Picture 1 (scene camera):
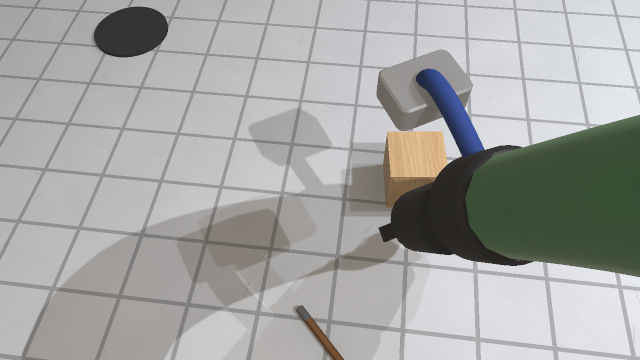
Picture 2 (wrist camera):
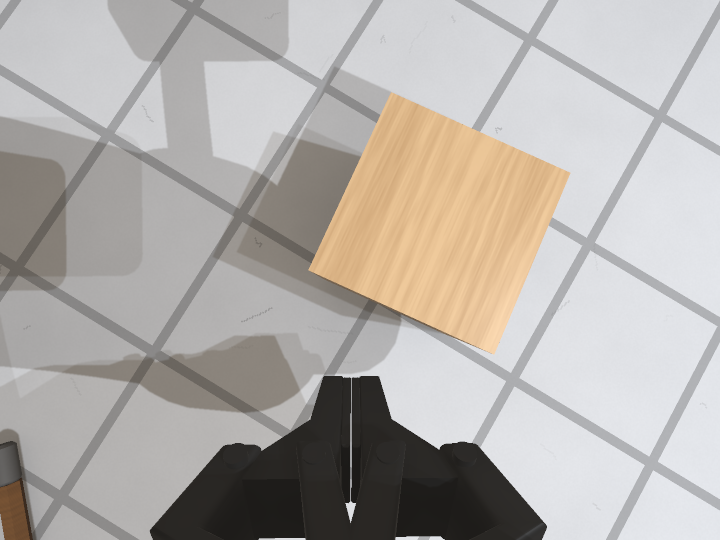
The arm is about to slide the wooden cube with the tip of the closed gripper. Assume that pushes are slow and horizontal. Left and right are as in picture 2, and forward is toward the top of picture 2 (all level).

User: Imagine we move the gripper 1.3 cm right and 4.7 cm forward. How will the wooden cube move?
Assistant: It slides, and turns clockwise by about 15° (seen from above).

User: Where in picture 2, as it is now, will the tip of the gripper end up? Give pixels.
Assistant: (399, 227)
